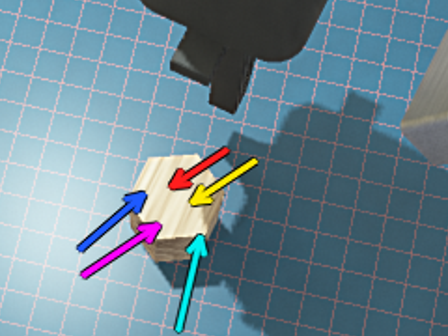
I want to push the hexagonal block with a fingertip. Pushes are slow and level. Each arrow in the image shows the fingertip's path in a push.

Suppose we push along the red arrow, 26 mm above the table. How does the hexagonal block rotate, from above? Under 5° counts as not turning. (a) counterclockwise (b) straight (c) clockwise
a
